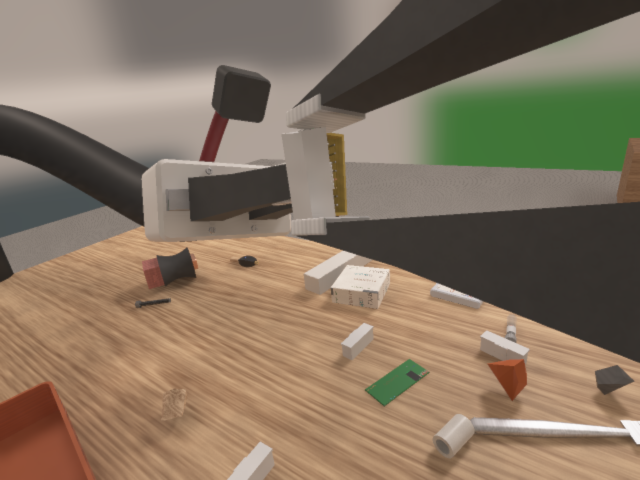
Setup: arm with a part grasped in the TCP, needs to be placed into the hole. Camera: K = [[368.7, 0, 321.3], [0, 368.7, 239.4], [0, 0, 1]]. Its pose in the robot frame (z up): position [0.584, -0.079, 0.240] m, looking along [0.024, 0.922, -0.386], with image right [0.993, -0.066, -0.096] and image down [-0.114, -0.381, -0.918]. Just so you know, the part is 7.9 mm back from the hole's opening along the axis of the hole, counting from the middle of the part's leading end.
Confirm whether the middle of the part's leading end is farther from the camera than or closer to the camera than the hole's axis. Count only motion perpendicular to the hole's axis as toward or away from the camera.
Closer
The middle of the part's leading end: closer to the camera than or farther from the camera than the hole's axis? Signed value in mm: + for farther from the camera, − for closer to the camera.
-25.6
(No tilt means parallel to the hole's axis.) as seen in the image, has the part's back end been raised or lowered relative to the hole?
it's been lowered.
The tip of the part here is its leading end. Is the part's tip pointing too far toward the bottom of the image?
No
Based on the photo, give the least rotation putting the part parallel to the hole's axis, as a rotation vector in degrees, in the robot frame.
[-10, -6, 3]
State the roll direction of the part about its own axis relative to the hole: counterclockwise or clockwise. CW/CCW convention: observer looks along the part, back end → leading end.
Counterclockwise
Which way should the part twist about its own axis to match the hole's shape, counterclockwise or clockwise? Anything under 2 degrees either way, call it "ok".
Clockwise
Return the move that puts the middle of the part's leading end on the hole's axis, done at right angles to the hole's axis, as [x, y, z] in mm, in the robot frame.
[21.3, 14.0, -3.3]
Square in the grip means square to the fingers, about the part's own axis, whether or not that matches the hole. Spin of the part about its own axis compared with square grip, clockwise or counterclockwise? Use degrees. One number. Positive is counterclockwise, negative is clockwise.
13.5
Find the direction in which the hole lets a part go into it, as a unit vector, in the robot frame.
[-0.56, 0.79, -0.26]
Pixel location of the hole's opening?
[334, 174]
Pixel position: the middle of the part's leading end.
[298, 176]
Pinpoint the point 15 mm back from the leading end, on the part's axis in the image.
[318, 178]
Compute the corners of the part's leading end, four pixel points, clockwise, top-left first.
[280, 133], [303, 130], [314, 214], [293, 220]
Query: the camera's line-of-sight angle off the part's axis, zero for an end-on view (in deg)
32.2 degrees
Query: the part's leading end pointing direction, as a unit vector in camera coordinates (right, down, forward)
[-0.58, -0.20, 0.79]
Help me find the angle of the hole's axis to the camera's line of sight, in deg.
38.5 degrees
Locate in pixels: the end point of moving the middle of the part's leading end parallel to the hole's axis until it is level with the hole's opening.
[289, 178]
